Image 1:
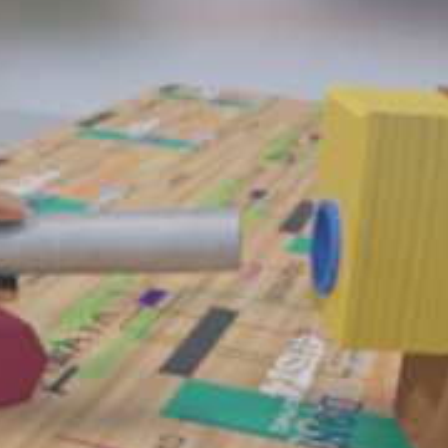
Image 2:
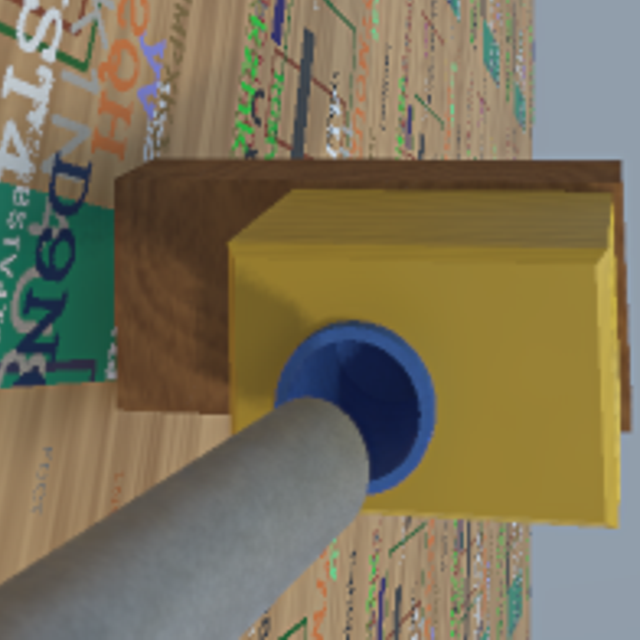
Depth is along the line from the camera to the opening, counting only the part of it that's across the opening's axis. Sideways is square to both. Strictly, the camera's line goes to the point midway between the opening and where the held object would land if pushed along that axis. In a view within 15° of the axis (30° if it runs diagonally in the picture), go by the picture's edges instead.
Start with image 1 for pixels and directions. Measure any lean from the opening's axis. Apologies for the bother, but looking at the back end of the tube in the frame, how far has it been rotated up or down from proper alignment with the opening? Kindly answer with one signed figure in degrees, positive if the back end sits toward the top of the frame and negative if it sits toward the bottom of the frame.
-4°

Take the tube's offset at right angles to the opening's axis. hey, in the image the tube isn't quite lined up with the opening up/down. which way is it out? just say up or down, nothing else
up

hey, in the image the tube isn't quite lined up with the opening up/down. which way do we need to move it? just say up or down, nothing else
down

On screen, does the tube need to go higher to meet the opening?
No

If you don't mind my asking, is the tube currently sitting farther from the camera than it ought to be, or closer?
farther

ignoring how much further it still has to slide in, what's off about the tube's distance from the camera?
it's too far

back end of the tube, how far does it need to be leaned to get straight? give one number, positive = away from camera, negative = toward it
-11°

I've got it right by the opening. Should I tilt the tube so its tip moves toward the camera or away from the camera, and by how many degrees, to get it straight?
Tip away from the camera, 11°
